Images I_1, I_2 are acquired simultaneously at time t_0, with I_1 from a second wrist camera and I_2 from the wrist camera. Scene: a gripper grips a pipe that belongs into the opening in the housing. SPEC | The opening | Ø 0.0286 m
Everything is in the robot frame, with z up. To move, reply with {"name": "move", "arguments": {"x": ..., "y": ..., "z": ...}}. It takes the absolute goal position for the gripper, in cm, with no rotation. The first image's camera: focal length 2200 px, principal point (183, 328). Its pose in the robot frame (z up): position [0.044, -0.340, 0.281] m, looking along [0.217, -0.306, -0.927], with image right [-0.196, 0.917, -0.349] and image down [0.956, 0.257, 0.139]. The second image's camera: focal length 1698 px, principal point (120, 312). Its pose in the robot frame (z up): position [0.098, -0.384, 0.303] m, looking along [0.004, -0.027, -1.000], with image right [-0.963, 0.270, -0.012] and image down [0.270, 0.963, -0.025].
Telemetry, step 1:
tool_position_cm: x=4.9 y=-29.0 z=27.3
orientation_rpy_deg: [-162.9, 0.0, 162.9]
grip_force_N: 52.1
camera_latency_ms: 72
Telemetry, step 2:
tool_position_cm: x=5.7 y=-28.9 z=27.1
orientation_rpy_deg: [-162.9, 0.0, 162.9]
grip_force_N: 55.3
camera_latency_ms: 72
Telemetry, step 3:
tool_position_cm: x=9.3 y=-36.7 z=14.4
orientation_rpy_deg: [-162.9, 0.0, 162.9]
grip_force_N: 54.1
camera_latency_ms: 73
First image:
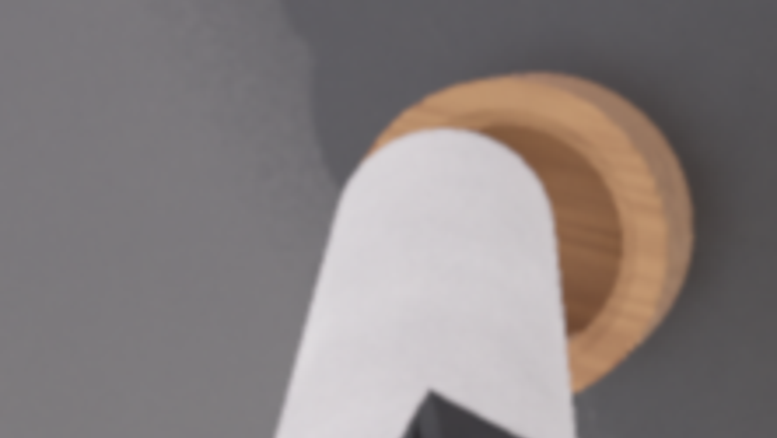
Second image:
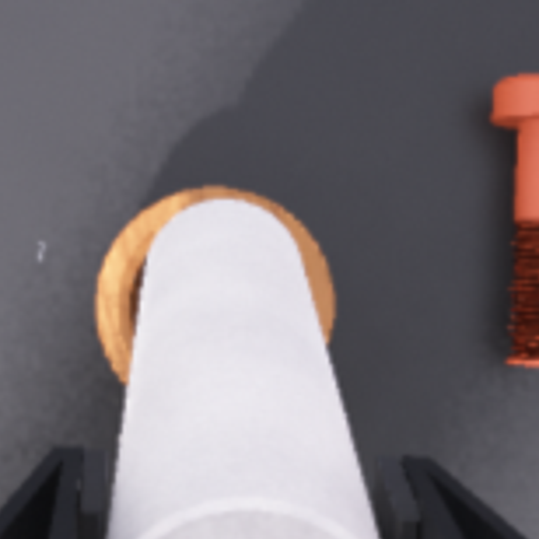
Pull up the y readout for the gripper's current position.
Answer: -36.7
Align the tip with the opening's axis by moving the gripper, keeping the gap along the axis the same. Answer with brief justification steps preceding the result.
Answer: Now at x=9.3 y=-36.7 z=14.4
Move by x=0.2 y=0.4 z=0.0
x: 9.3 + 0.2 = 9.5
y: -36.7 + 0.4 = -36.3
z: 14.4 + 0.0 = 14.4
So: {"name": "move", "arguments": {"x": 9.5, "y": -36.3, "z": 14.4}}
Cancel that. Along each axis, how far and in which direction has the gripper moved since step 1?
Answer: x=4.4 y=-7.7 z=-12.9
